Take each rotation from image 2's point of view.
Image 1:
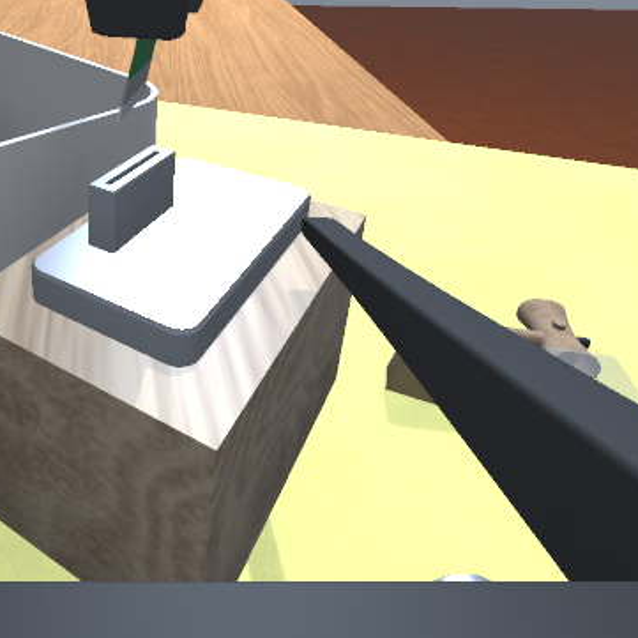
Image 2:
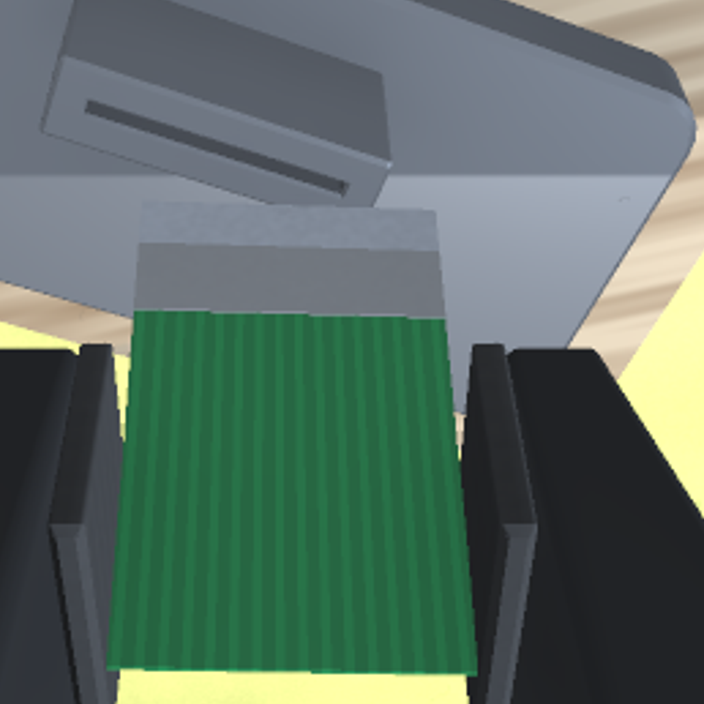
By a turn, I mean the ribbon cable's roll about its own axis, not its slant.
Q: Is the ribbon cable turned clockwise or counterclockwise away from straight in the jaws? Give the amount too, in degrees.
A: Clockwise, 3.0°
